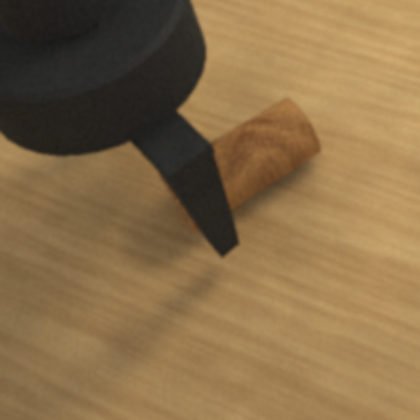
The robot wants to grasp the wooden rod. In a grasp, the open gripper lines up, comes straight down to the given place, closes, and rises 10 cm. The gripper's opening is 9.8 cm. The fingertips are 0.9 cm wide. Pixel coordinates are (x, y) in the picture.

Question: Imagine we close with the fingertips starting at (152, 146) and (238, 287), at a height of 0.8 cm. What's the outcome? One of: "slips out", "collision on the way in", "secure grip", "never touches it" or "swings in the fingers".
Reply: secure grip
